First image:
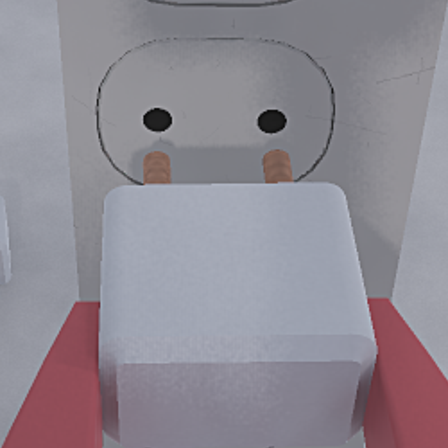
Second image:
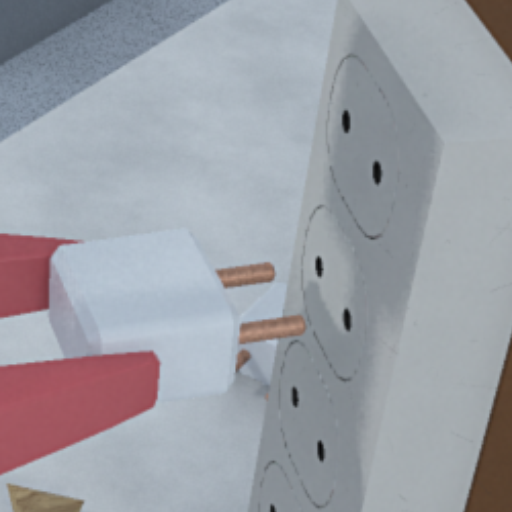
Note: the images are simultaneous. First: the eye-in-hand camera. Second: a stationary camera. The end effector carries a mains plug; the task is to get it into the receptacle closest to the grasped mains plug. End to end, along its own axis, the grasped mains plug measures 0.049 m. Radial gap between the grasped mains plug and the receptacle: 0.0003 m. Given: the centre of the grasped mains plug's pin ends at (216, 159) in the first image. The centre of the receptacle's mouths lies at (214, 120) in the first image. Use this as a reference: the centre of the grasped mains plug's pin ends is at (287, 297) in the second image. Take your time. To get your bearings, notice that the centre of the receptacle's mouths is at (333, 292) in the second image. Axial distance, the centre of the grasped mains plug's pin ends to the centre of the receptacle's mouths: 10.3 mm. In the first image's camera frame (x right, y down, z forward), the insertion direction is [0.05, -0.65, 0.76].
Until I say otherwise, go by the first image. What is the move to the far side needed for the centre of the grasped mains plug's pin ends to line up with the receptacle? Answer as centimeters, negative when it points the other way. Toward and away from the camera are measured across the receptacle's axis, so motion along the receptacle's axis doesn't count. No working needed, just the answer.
-0.01
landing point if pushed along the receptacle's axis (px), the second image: (333, 293)

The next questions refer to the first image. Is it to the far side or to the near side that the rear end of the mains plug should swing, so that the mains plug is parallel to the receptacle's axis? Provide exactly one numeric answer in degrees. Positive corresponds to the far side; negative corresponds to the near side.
-2
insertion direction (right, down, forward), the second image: [0.98, -0.09, 0.16]
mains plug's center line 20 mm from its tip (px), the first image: (223, 246)
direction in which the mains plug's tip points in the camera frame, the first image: [0.00, -0.68, 0.73]
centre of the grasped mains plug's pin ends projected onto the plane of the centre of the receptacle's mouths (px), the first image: (215, 121)
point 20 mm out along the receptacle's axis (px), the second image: (243, 300)
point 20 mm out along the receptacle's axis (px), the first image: (215, 197)
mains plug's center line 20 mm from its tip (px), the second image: (198, 310)
